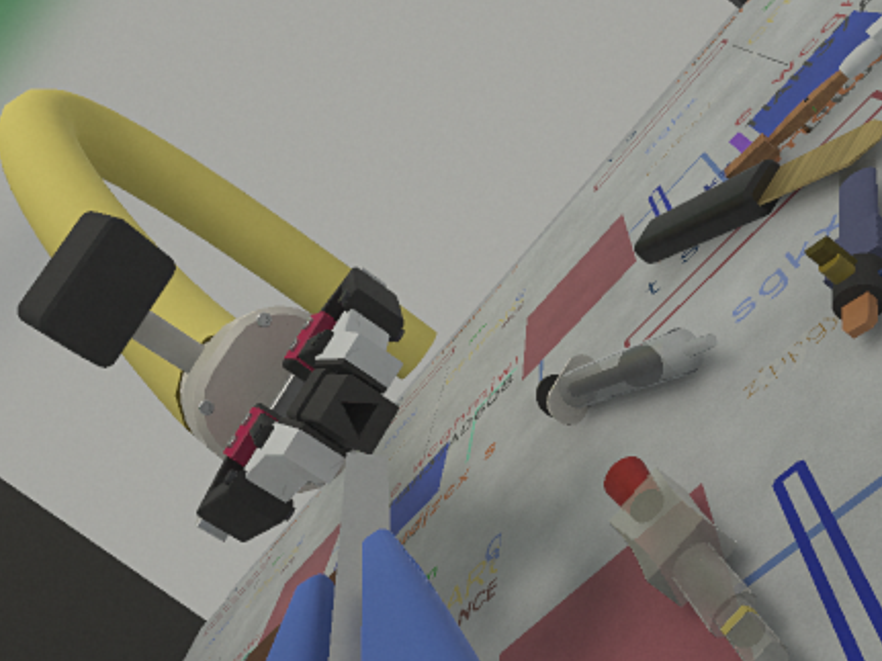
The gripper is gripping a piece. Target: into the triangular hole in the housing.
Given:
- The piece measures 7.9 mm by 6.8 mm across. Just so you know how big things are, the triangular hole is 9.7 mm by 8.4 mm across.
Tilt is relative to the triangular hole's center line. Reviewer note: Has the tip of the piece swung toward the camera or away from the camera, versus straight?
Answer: The tip has swung 13° away from the camera.
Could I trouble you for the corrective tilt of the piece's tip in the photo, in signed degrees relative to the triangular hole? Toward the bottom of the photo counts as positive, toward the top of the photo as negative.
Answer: +20°
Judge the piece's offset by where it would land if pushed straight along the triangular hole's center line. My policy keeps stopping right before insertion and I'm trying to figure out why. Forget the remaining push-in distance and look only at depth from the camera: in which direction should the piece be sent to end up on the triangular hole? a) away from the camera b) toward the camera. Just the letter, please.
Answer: a
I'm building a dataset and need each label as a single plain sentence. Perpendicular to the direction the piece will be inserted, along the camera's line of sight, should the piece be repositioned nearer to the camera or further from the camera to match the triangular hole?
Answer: It should be repositioned further from the camera.
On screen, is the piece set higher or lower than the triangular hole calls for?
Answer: lower
